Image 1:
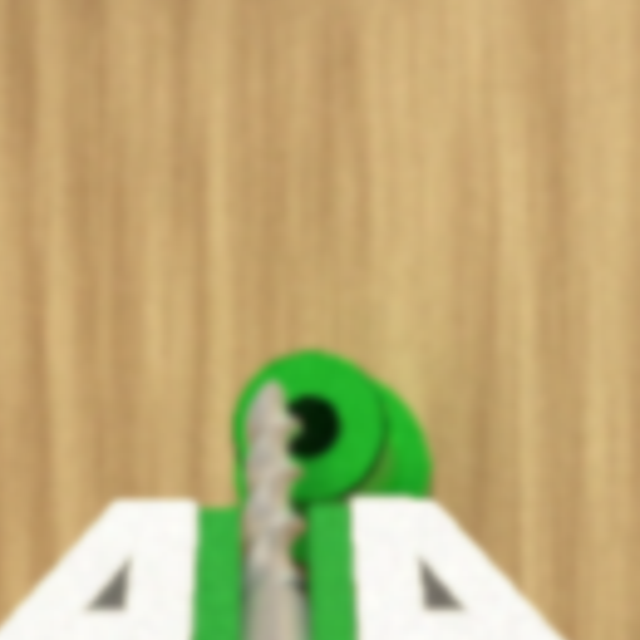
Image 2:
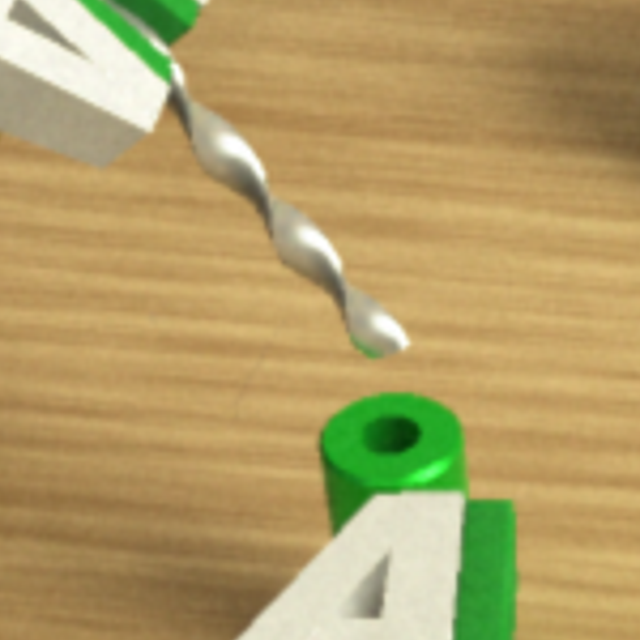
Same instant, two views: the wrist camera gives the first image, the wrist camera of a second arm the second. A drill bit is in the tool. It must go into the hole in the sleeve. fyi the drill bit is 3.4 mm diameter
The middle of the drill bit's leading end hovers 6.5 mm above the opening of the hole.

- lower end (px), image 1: [273, 407]
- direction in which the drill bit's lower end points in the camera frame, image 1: [-0.01, -0.43, 0.90]
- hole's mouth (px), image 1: [308, 427]
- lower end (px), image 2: [388, 349]
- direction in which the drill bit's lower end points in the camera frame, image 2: [0.51, 0.58, 0.64]
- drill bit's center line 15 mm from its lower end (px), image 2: [259, 196]

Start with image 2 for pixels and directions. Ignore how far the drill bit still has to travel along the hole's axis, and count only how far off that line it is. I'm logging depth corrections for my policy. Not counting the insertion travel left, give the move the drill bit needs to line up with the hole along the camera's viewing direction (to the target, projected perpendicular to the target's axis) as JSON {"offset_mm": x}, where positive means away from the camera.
{"offset_mm": -1.5}

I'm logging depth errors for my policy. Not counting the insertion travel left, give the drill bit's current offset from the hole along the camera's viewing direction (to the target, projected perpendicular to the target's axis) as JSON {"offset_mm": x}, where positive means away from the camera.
{"offset_mm": 1.5}
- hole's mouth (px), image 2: [390, 434]
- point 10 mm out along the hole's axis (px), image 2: [376, 322]
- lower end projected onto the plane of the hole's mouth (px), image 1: [285, 426]

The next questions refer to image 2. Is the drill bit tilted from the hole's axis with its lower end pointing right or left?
right
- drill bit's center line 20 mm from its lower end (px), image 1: [274, 517]
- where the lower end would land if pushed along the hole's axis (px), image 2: [397, 421]

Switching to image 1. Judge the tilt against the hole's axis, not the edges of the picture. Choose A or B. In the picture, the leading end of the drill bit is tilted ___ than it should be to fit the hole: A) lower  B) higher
B

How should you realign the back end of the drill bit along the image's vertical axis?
Tilt it up
